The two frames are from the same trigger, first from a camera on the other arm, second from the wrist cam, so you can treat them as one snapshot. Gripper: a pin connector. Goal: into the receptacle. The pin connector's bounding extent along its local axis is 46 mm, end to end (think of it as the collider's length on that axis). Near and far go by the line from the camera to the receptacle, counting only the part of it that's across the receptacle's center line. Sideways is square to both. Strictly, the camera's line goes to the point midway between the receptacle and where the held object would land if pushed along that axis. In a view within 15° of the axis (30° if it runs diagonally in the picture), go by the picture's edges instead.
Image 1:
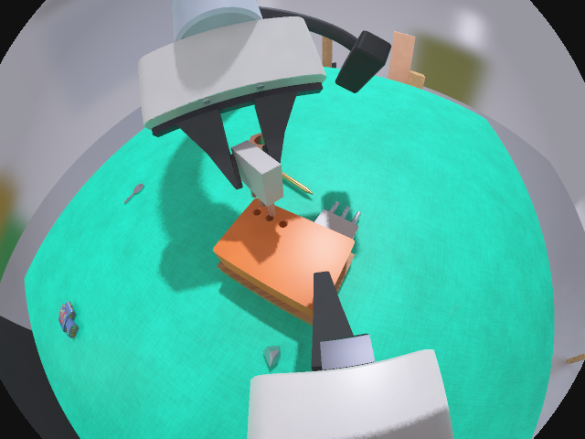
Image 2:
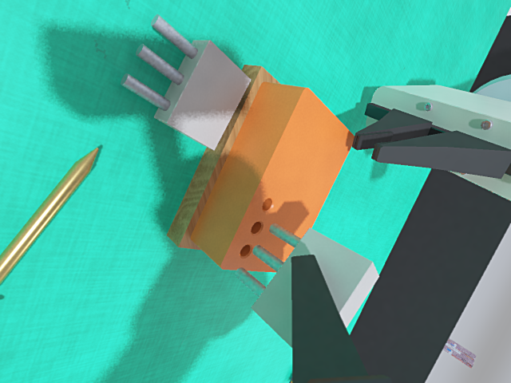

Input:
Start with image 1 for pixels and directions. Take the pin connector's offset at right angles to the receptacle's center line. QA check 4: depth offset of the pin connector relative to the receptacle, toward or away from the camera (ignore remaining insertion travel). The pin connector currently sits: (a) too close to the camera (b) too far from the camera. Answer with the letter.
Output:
b
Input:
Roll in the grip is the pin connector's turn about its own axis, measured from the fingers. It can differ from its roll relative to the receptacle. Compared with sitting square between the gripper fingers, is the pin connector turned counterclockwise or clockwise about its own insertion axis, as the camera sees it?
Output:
Counterclockwise
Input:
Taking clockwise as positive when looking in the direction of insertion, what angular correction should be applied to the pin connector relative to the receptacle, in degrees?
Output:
-21°
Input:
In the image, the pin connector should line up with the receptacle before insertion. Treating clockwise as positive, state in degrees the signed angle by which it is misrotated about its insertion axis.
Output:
+21°
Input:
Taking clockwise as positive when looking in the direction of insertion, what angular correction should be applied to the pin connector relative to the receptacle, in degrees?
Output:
-21°
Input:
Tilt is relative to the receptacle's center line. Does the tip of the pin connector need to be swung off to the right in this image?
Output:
Yes.
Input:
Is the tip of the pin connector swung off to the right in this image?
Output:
No.
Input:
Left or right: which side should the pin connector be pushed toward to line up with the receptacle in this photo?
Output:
right
